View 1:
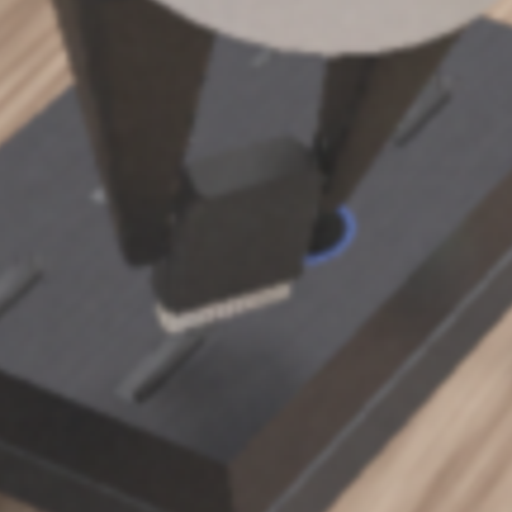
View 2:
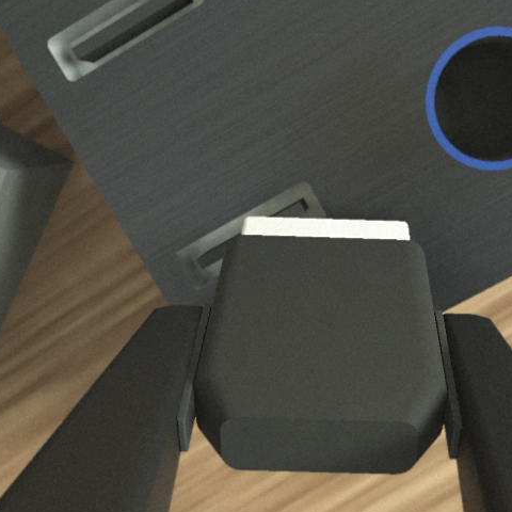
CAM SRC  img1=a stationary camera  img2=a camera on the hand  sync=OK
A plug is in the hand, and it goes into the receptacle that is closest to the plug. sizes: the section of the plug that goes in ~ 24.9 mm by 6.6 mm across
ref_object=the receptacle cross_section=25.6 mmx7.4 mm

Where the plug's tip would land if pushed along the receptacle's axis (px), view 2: (328, 230)
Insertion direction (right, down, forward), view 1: [0.00, 0.67, 0.74]
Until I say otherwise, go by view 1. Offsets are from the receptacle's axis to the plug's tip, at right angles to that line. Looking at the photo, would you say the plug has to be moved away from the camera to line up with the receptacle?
No
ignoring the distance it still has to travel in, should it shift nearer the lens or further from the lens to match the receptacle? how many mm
nearer the lens, 6 mm
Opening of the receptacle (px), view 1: (167, 359)
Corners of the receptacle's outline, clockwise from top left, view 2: (172, 254), (306, 179), (328, 218), (195, 292)
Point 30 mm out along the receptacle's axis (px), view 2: (216, 268)
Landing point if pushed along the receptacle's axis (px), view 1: (226, 333)
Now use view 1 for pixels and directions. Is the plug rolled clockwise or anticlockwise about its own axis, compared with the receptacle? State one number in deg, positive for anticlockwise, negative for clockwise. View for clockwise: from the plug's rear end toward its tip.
-32
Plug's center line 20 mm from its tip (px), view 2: (323, 310)
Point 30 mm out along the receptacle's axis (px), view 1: (149, 236)
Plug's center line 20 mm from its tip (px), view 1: (232, 244)
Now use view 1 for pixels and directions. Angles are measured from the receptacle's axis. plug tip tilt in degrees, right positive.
-9
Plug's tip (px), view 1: (222, 301)
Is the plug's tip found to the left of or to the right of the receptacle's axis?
Right
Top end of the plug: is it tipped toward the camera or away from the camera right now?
toward
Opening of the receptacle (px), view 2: (249, 236)
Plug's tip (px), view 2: (325, 237)
